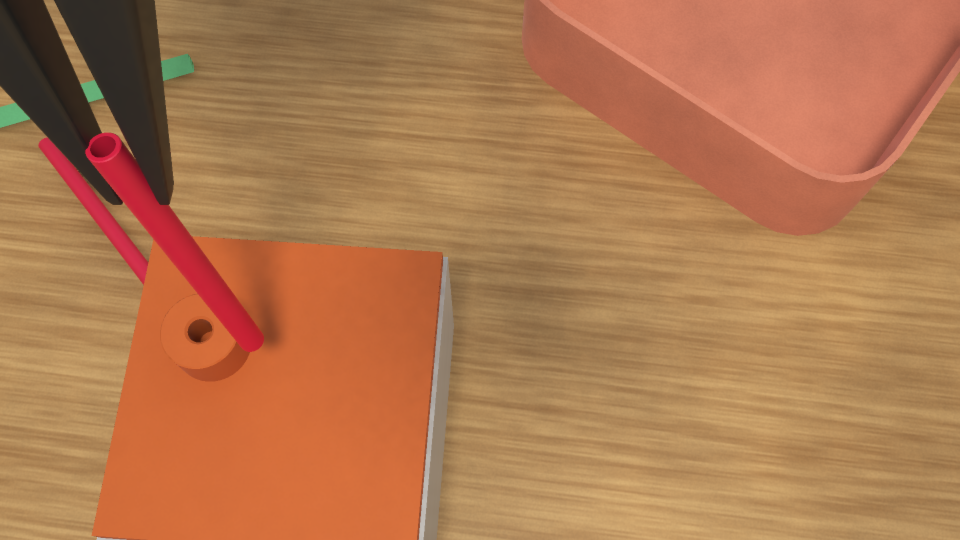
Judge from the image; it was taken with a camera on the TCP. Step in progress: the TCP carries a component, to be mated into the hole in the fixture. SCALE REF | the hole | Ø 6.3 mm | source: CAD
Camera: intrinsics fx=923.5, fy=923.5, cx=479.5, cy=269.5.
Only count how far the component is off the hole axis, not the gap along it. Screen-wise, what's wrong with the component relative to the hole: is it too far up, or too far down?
It's too far down on the screen.

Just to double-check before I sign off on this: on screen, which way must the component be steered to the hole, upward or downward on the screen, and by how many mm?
Upward, 6 mm

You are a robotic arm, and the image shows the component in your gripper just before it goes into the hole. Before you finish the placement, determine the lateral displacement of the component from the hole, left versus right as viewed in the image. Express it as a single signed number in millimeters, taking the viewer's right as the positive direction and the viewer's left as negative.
+16 mm

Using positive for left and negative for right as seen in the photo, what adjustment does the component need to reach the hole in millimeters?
+16 mm

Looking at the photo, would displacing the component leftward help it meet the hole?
Yes

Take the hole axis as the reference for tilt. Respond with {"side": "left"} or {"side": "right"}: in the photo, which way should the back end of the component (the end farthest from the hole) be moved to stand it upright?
{"side": "right"}

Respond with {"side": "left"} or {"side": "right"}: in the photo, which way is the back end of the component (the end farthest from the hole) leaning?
{"side": "left"}

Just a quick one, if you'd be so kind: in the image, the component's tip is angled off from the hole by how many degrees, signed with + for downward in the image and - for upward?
+7°
